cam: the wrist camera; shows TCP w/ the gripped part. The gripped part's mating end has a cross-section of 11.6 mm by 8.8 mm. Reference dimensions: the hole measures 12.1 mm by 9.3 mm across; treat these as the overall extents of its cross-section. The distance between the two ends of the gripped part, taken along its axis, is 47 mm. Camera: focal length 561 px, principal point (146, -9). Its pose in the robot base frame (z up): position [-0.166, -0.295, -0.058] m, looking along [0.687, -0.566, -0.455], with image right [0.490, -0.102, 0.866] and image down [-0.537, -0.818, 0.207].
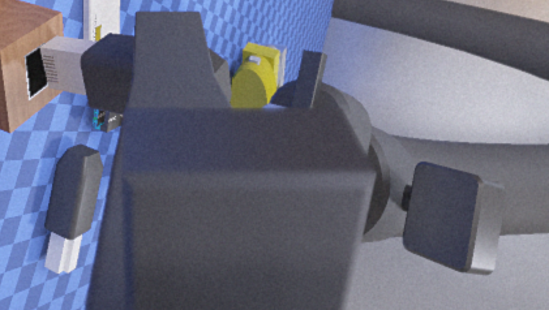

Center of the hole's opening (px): (36, 71)
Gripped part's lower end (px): (52, 61)
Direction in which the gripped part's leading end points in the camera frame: [-0.85, -0.06, 0.52]
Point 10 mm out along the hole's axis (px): (69, 82)
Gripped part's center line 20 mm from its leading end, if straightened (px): (118, 83)
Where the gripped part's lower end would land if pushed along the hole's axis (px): (49, 60)
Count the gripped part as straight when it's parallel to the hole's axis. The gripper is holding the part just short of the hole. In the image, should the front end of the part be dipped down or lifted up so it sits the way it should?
up
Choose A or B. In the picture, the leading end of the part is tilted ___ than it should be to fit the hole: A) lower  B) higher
A
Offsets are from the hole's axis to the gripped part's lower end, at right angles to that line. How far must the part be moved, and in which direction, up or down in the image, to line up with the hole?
3.4 mm down
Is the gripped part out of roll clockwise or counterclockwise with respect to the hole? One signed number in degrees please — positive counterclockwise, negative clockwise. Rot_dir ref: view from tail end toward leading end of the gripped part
0
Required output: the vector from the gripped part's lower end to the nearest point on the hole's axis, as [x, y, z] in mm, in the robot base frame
[-4.8, 0.5, 0.0]
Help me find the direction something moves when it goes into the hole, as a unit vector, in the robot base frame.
[0.00, 0.00, -1.00]
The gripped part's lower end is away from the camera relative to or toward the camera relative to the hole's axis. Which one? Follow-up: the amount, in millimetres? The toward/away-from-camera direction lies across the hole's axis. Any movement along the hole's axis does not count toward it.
Away, 3.4 mm
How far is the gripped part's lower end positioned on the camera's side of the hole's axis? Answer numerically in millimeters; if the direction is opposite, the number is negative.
-3.4
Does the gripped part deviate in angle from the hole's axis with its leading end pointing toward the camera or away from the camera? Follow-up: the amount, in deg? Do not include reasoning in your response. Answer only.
Away, 6 deg
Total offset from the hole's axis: 4.8 mm
